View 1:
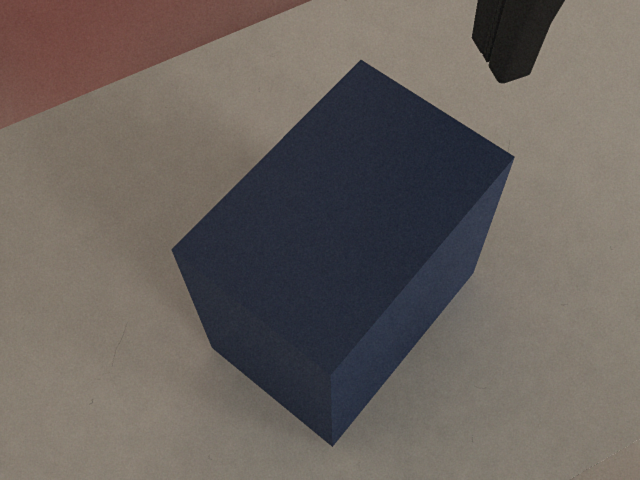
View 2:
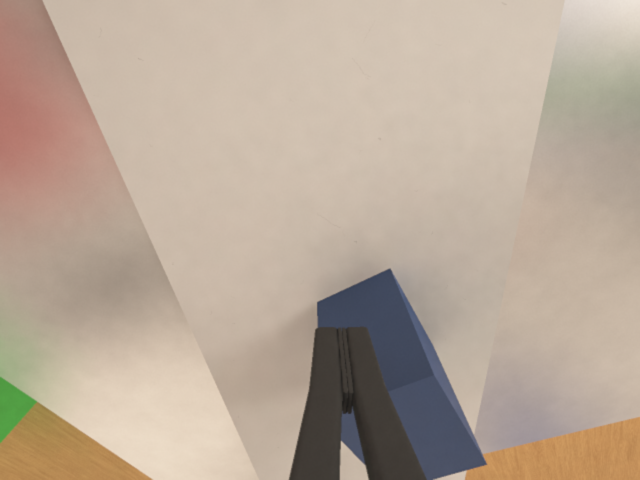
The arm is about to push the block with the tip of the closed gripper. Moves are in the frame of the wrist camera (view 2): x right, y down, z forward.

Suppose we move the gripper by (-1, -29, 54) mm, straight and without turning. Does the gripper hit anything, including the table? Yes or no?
No
